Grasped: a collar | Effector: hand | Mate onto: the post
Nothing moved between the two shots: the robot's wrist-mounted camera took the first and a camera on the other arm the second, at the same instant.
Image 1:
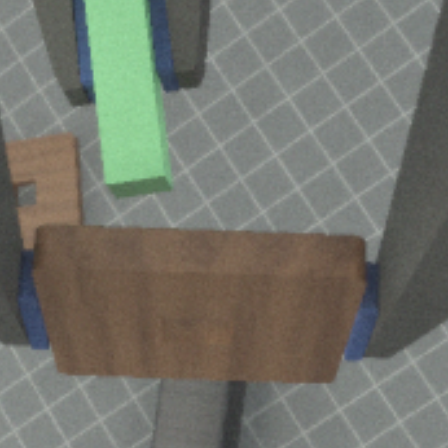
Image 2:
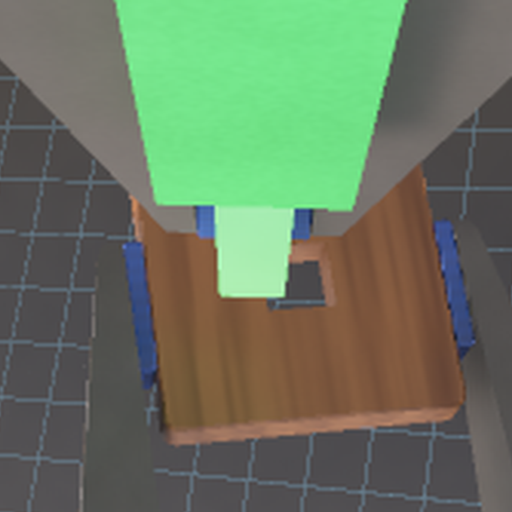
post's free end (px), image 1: x=140, y=187
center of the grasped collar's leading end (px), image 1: x=199, y=291
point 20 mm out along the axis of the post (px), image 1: x=161, y=366
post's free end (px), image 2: x=252, y=266
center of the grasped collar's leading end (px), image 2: x=297, y=276
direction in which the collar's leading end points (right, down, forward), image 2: [0.14, -0.39, -0.91]
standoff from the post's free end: 12 mm
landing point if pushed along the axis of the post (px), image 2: x=301, y=251
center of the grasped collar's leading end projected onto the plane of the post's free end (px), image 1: x=186, y=184
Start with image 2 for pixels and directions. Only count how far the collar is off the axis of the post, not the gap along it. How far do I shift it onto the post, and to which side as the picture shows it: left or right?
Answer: 5 mm to the left
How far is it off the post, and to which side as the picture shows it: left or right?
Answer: 5 mm to the right
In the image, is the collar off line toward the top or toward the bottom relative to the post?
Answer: Toward the top
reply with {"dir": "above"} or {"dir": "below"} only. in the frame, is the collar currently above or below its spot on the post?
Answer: {"dir": "above"}
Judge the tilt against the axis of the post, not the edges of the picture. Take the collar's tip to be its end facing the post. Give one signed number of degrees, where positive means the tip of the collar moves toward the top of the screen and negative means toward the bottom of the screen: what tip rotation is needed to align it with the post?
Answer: -12
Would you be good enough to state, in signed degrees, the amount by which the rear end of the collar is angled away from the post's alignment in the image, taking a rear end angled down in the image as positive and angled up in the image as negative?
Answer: +12°
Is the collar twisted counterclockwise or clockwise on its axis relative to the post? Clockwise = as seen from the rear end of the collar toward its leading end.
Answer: clockwise
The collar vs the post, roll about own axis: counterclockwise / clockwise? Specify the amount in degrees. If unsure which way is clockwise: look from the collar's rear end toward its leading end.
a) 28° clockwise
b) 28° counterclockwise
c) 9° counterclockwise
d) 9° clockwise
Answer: d
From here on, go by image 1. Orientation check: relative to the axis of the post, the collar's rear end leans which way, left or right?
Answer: left
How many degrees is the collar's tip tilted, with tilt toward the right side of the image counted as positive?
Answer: 8°
